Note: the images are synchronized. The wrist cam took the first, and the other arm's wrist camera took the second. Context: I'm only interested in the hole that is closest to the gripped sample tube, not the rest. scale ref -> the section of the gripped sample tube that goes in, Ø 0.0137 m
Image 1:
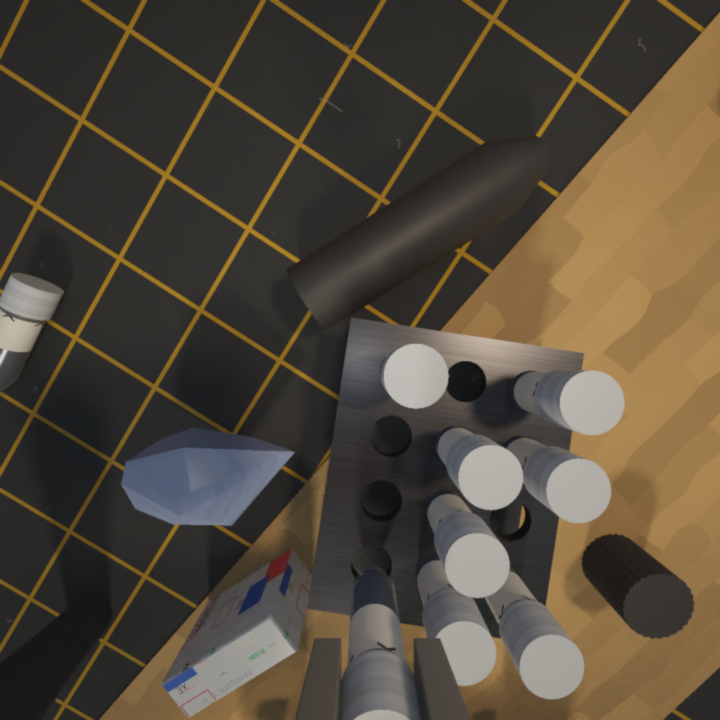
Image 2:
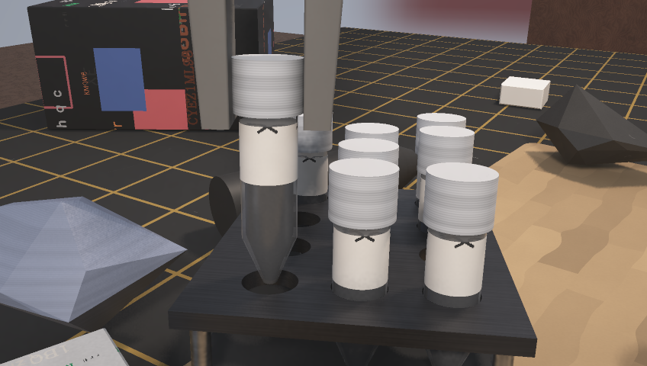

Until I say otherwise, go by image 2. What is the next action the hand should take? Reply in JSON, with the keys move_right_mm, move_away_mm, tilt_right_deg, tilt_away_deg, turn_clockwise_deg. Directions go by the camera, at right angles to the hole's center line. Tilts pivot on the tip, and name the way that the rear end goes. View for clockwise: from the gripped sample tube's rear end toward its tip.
{"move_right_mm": 0.0, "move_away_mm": 0.3, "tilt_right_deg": 0, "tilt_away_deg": 0, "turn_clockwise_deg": 0}
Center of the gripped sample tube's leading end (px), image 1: (371, 566)
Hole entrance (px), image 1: (371, 565)
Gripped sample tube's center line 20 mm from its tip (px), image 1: (373, 609)
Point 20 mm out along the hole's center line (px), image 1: (373, 607)
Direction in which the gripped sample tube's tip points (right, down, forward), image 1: [0.00, 0.00, 1.00]
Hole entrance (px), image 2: (270, 281)
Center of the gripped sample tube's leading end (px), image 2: (270, 281)
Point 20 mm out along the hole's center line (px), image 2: (269, 206)
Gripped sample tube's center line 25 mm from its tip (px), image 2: (269, 186)
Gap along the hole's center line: 0 mm
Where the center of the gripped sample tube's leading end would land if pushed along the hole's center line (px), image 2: (270, 281)
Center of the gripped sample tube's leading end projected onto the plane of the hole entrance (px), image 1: (371, 566)

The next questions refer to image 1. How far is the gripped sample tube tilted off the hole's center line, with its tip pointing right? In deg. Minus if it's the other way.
0.1
